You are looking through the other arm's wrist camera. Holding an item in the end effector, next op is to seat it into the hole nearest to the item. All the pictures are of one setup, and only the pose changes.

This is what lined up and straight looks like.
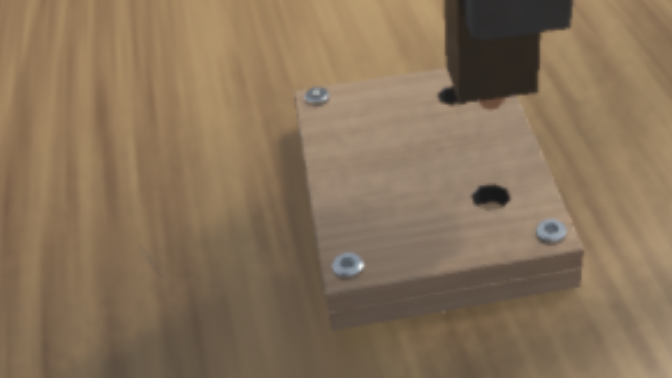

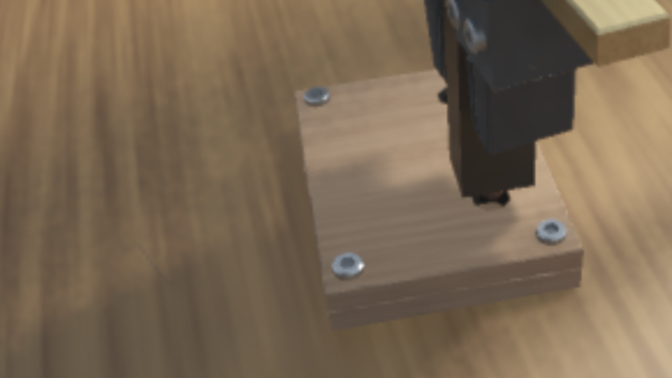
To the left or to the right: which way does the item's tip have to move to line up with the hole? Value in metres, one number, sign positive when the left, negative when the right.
0.0001
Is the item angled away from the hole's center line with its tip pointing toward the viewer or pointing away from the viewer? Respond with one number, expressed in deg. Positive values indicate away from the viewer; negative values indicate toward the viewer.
0.4
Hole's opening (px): [491, 197]
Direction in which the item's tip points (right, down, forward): [0.00, 0.67, 0.74]
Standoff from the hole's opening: 0.0011 m

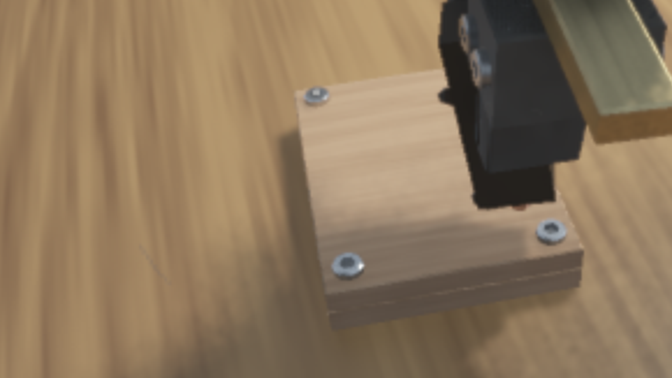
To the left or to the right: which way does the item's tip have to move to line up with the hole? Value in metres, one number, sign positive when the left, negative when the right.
0.0063
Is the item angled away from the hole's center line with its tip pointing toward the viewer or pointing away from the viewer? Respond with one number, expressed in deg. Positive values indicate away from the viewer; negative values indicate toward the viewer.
2.5
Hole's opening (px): [491, 197]
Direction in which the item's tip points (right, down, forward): [0.16, 0.64, 0.76]
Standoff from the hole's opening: 0.0064 m

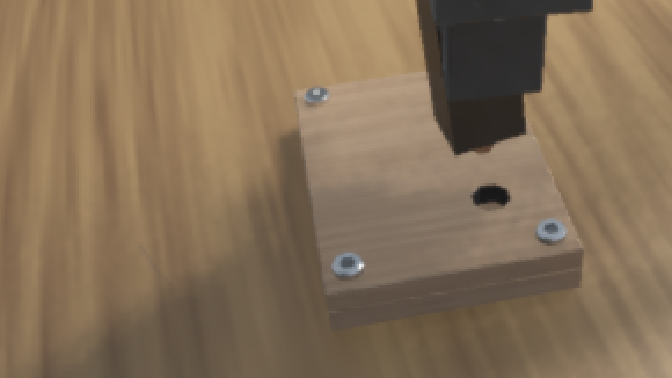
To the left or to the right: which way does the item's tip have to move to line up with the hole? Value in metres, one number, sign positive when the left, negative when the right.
-0.0018
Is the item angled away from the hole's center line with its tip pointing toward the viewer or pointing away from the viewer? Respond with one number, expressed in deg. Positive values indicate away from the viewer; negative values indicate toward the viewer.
2.2
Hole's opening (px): [491, 197]
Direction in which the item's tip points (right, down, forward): [0.08, 0.64, 0.76]
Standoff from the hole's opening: 0.0115 m
